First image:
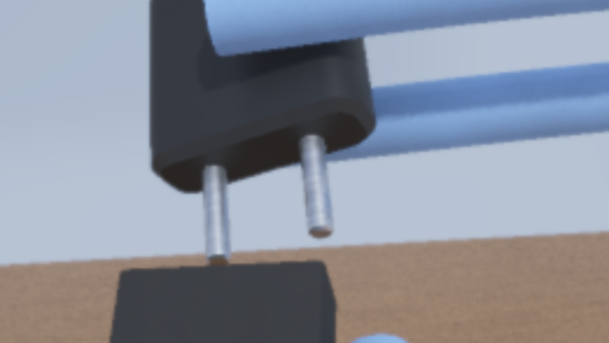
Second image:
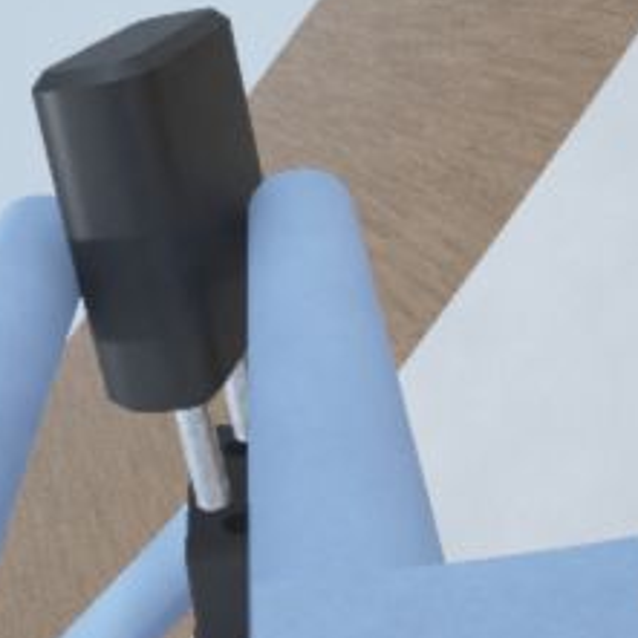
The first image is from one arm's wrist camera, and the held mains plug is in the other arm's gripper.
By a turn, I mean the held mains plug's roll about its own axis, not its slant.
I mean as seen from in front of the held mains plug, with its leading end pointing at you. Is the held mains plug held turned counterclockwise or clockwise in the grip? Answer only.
Counterclockwise
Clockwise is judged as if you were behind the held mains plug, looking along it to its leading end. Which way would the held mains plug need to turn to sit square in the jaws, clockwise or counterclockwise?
Counterclockwise
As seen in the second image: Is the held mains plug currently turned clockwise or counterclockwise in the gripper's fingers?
Clockwise
